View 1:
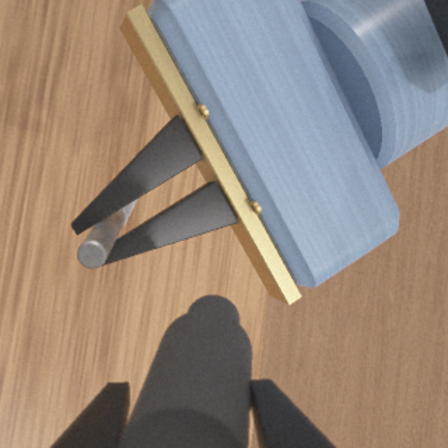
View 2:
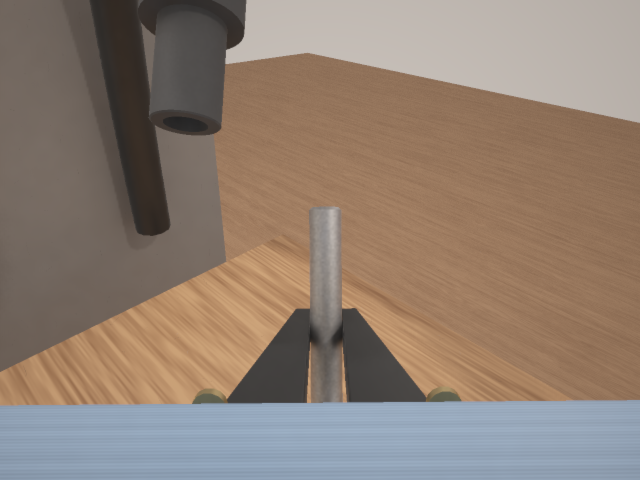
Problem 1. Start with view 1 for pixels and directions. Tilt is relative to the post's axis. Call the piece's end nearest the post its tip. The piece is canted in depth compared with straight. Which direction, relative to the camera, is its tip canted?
Toward the camera
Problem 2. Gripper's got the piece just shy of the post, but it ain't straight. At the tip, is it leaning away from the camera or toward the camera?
Toward
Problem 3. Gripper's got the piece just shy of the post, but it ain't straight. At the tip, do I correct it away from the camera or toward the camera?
Away
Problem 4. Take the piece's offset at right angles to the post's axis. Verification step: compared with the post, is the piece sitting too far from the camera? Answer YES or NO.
YES
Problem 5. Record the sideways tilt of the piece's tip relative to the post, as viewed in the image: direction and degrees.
Right, 7°
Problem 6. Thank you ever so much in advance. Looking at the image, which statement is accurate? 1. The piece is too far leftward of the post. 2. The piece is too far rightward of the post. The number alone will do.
2
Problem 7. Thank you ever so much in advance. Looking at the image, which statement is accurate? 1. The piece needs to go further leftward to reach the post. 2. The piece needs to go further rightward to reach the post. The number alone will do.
1
